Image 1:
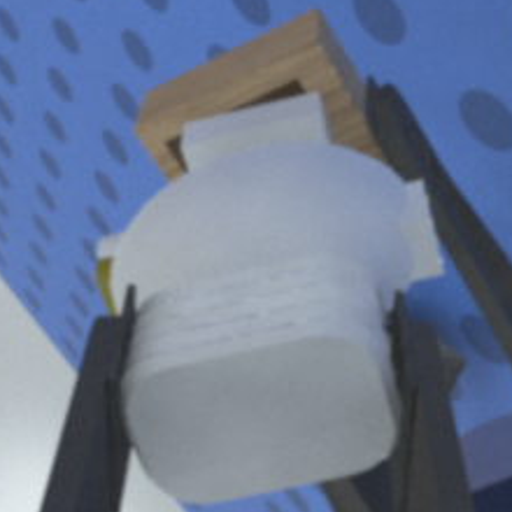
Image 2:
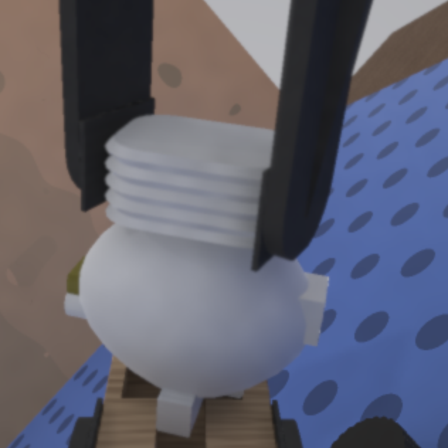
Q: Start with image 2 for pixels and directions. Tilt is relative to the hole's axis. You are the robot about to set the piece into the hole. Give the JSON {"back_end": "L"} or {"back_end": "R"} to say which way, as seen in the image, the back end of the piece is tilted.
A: {"back_end": "R"}
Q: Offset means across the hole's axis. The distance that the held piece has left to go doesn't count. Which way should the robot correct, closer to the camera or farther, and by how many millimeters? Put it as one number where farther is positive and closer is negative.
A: -2 mm
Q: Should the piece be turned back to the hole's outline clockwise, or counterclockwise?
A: counterclockwise
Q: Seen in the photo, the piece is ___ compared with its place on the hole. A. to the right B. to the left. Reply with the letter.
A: A
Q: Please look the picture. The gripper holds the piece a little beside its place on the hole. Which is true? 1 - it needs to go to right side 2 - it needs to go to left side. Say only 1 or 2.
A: 2
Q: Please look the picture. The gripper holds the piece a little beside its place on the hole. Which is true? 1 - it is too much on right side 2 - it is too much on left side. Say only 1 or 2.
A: 1
